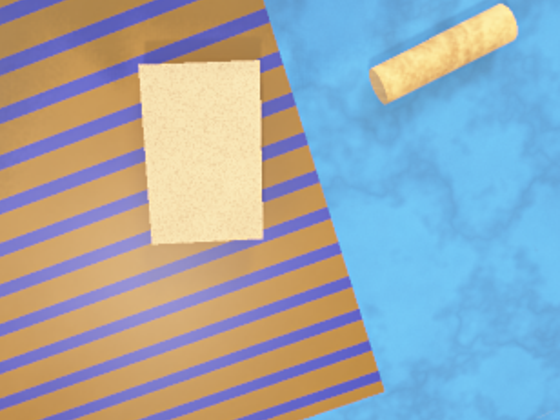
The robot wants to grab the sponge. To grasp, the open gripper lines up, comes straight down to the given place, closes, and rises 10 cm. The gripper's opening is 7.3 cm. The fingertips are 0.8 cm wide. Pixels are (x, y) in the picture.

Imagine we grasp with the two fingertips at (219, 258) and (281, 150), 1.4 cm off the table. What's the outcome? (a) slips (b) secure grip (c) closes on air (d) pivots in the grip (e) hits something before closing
a
